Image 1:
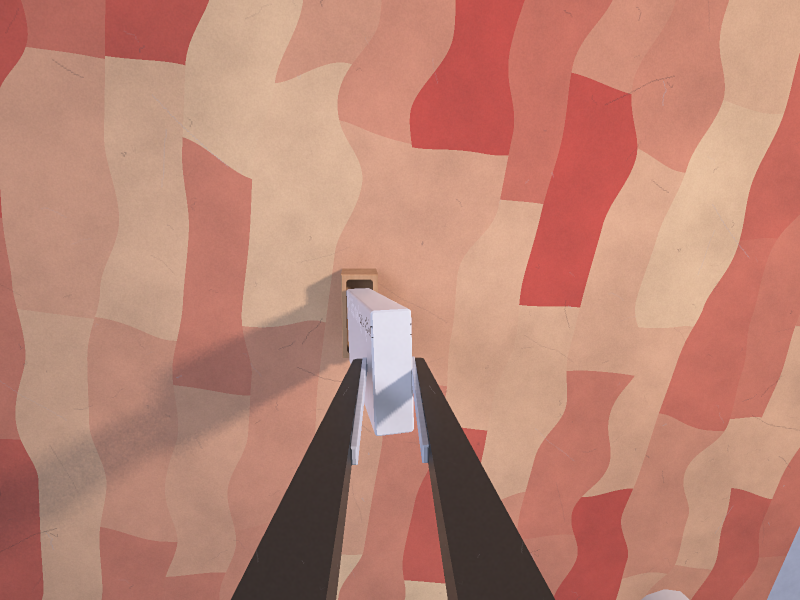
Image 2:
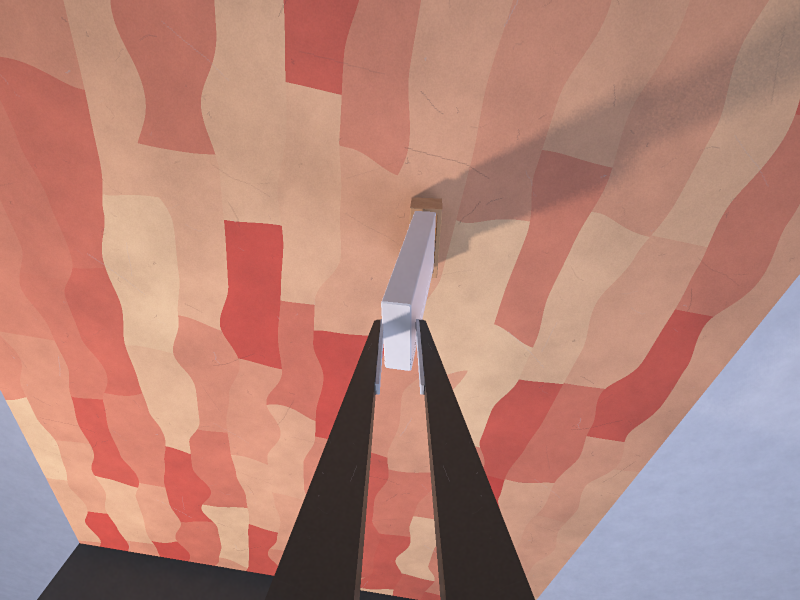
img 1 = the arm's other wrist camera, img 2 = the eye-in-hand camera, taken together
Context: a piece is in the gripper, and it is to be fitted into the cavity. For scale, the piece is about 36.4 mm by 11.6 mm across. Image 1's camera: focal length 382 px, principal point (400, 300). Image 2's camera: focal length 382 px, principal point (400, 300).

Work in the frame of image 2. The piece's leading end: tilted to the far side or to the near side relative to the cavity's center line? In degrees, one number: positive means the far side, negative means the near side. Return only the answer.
-7

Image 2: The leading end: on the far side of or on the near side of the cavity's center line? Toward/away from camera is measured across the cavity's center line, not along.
near side

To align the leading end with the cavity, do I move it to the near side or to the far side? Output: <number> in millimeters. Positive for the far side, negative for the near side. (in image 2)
3.4

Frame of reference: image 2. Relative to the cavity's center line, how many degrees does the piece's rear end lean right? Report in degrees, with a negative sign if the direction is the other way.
-6

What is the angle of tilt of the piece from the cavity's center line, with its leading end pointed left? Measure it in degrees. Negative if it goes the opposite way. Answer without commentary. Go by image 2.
-6

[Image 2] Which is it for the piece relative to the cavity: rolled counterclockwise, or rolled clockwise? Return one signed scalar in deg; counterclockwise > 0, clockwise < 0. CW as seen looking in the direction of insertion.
1
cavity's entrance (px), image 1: (359, 317)
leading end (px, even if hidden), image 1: (359, 325)
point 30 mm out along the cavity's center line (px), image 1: (360, 336)
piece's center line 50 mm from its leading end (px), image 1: (375, 348)
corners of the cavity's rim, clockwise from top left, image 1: (345, 279), (373, 279), (373, 353), (347, 353)
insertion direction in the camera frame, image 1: [-0.11, -0.23, 0.97]
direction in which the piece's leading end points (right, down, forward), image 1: [-0.22, -0.10, 0.97]
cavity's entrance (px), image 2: (424, 244)
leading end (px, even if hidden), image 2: (424, 241)
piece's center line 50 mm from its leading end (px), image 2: (409, 293)
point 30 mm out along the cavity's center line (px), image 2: (422, 267)
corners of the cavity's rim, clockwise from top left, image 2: (414, 212), (437, 213), (433, 274), (411, 273)
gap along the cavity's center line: 2.8 mm
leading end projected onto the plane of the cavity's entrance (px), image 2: (424, 239)
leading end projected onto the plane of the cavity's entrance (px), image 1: (359, 323)

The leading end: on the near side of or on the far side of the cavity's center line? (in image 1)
far side

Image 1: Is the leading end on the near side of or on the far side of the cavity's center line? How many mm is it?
far side, 3.4 mm
